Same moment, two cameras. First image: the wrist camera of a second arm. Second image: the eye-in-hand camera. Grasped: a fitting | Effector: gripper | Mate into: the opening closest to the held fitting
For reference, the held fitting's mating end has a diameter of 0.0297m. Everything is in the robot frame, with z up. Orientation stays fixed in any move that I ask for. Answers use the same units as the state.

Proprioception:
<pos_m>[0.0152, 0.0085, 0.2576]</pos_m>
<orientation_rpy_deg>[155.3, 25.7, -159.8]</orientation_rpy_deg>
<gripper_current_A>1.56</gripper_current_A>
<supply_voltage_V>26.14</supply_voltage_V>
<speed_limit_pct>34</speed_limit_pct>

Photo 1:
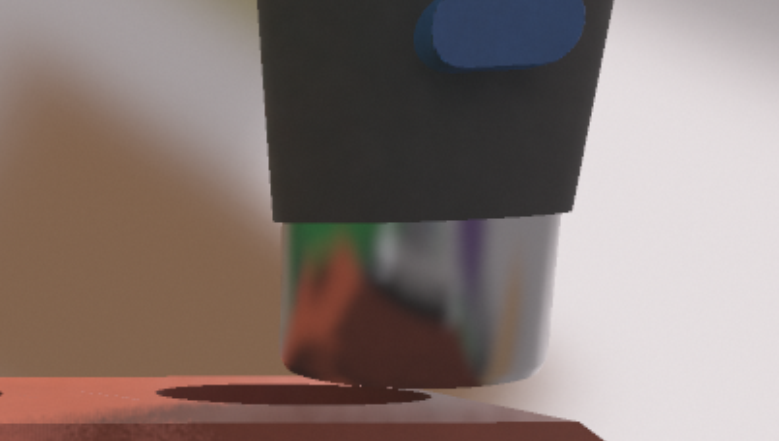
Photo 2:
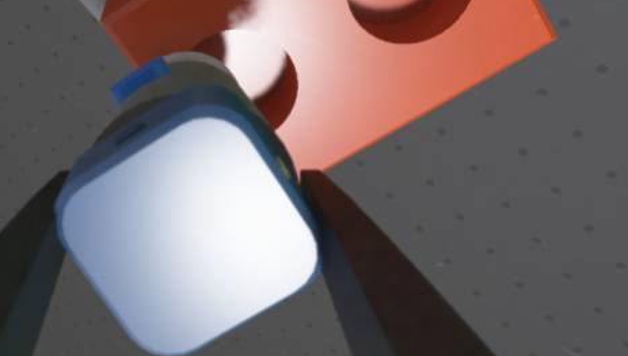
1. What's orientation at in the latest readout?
[155.3, 25.7, -159.8]
